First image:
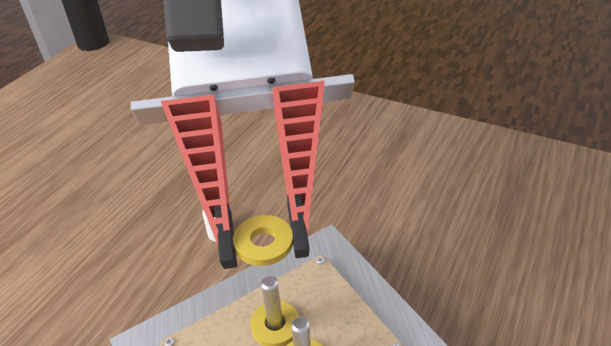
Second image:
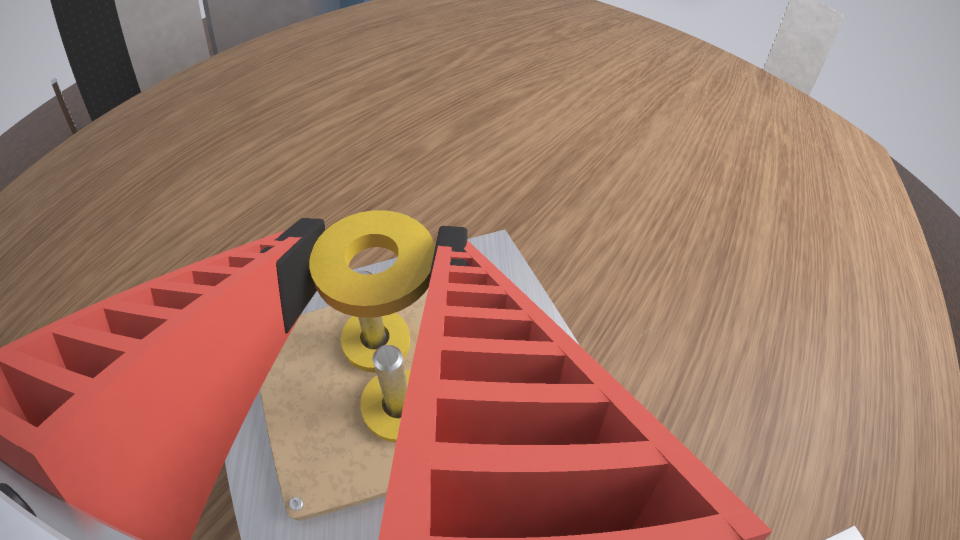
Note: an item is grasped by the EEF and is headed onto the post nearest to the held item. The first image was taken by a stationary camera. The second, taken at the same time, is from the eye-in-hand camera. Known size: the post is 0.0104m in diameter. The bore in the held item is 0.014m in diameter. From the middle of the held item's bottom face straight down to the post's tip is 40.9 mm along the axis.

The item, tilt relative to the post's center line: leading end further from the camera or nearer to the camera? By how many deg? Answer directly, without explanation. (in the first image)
0 degrees
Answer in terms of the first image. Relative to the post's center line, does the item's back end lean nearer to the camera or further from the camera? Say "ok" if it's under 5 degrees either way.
ok
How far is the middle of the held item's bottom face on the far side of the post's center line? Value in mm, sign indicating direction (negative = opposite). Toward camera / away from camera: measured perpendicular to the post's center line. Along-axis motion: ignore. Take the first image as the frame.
-4.7
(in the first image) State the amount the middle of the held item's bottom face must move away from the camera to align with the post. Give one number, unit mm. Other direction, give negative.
+4.7
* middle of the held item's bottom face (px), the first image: (263, 242)
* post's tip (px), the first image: (269, 281)
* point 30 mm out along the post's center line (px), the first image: (264, 249)
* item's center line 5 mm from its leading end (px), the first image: (262, 236)
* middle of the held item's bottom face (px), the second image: (374, 266)
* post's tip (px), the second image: (387, 356)
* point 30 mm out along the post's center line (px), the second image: (376, 304)
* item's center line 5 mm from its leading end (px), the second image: (371, 253)
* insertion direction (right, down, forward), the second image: [-0.08, 0.64, 0.76]
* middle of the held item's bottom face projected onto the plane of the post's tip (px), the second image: (388, 344)
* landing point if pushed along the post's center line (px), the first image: (270, 287)
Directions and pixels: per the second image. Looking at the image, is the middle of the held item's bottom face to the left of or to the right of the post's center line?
right
